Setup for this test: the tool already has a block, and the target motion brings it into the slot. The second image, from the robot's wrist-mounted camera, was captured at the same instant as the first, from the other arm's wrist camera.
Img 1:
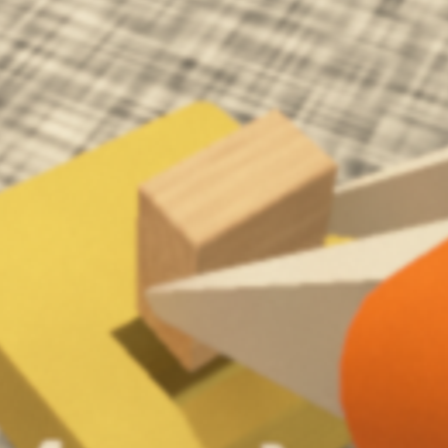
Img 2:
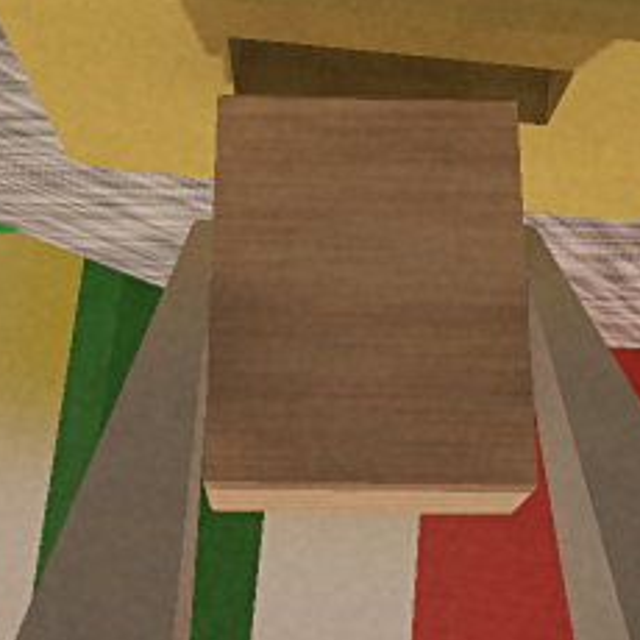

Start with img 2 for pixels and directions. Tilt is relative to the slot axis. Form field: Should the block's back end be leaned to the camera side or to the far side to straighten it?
The back end should be leaned 4° to the far side.

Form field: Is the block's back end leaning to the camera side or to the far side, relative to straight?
The back end leans 4° to the camera side.

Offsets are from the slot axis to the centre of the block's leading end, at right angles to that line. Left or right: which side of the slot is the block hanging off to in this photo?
left

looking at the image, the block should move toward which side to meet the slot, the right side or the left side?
the right side

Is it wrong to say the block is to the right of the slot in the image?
Yes

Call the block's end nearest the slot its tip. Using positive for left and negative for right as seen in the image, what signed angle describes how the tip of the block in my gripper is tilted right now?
5°

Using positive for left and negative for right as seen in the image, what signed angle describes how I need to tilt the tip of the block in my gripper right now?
-5°

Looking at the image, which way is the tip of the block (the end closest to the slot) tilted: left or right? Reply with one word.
left
